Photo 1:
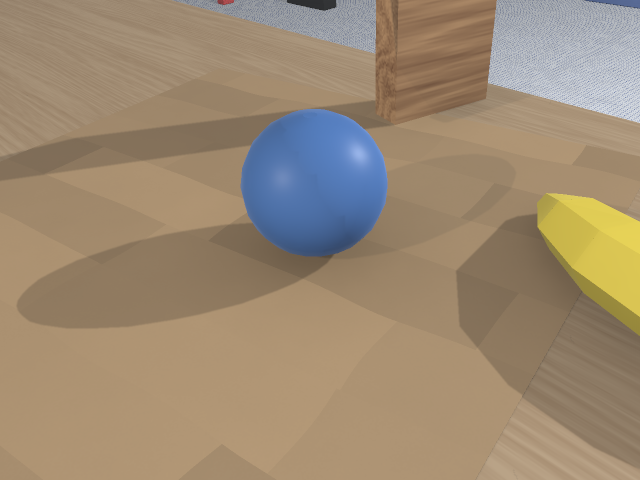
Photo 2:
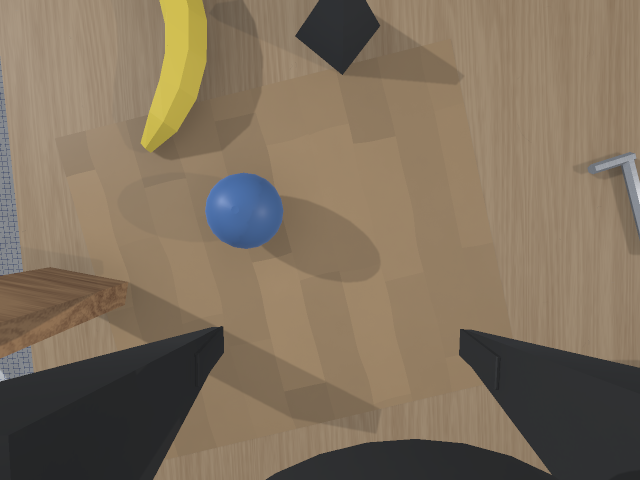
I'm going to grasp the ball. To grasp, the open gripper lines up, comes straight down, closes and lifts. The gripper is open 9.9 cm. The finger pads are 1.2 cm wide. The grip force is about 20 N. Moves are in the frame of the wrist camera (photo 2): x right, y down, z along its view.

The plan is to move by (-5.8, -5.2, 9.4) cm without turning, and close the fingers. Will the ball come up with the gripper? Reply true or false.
true

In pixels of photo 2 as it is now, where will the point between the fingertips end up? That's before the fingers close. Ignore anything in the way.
(253, 226)
